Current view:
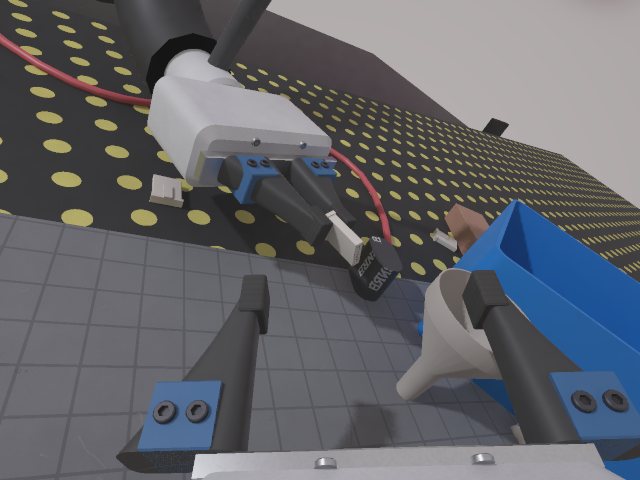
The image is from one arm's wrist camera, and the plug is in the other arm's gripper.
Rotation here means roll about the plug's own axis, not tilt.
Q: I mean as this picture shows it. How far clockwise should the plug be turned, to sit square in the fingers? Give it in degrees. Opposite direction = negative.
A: +26

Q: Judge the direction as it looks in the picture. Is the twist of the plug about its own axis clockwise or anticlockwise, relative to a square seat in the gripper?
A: anticlockwise

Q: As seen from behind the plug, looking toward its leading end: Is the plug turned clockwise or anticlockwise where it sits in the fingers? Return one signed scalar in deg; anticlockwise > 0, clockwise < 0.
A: -26

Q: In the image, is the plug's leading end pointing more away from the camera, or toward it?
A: toward

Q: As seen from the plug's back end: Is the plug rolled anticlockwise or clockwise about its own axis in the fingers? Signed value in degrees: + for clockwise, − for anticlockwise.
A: +26
